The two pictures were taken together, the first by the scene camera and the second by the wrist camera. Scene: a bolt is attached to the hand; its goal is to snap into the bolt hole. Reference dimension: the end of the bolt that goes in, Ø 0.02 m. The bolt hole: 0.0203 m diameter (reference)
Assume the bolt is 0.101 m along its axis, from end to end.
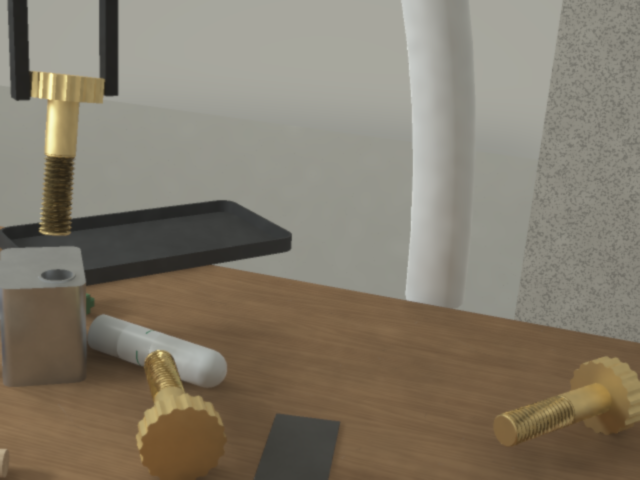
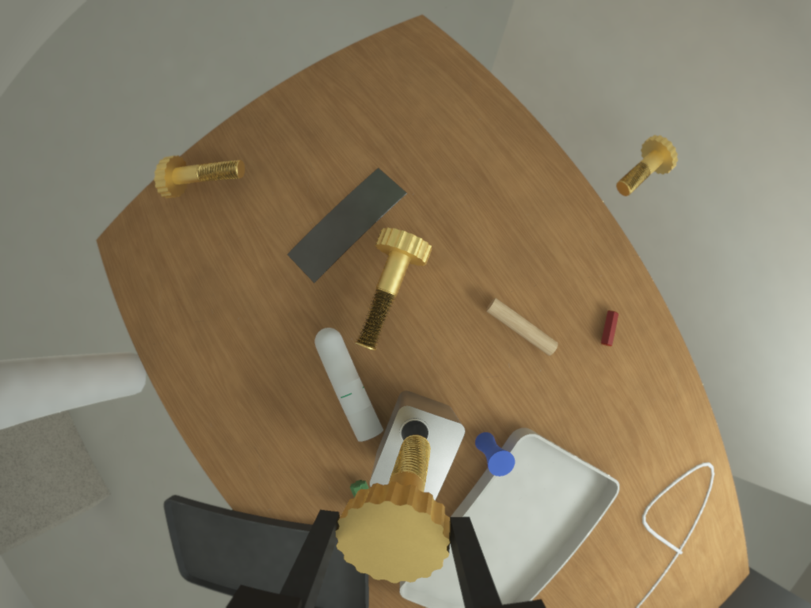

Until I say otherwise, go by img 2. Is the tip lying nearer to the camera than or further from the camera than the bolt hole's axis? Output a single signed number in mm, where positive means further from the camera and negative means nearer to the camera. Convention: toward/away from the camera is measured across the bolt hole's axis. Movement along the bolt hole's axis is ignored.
2
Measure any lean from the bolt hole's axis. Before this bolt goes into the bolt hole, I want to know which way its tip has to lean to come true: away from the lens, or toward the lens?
Away from the lens
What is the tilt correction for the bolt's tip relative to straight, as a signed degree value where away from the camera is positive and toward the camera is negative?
+5.8°
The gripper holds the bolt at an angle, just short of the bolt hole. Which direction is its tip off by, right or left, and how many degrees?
Right, 8.4 degrees
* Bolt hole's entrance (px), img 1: (57, 274)
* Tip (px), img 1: (55, 233)
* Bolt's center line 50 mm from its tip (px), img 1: (60, 155)
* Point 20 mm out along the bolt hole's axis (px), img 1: (56, 245)
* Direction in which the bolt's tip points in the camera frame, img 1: [-0.11, 0.98, 0.16]
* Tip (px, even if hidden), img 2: (416, 447)
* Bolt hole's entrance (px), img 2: (414, 433)
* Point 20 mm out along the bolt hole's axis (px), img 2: (415, 441)
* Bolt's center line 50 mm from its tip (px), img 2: (406, 485)
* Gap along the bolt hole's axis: 28 mm
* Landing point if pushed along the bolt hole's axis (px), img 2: (414, 435)
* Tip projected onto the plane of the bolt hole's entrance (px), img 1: (56, 273)
